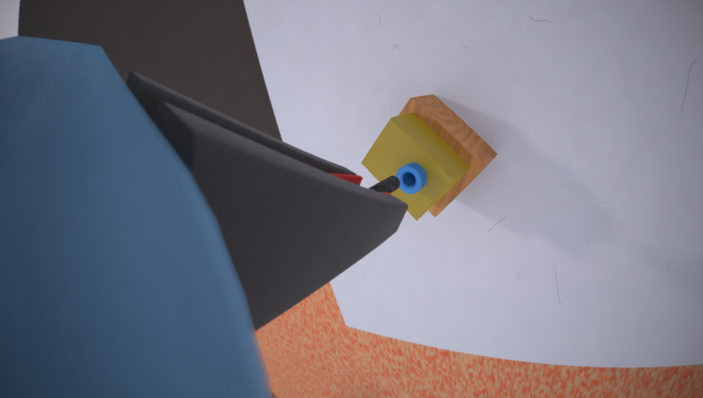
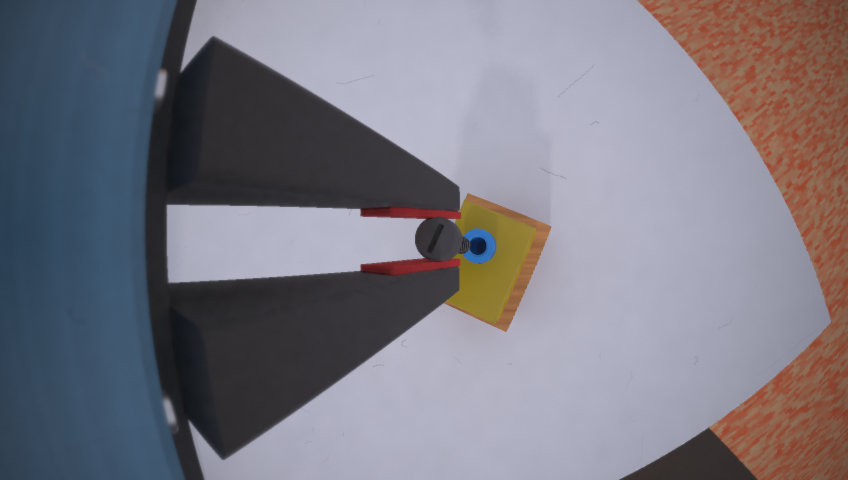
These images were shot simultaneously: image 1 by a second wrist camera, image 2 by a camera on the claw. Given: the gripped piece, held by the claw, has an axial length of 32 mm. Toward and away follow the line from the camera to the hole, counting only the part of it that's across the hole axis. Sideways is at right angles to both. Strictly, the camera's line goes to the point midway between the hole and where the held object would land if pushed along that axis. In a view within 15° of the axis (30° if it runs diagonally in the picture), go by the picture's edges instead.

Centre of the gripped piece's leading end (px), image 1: x=394, y=182
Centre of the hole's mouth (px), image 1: x=408, y=180
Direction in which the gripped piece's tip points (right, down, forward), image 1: [0.61, -0.35, 0.71]
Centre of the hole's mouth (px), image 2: x=477, y=245
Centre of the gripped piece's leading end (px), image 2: x=462, y=245
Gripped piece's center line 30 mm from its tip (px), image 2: x=437, y=239
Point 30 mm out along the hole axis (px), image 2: x=459, y=240
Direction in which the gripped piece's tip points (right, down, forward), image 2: [0.31, 0.07, 0.95]
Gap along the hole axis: 0.0124 m
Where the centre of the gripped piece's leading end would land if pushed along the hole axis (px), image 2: x=469, y=247
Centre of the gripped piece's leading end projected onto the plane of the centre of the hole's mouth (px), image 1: x=408, y=173
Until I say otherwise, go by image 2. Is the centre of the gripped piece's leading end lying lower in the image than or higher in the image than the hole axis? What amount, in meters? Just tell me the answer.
Lower, 0.0004 m
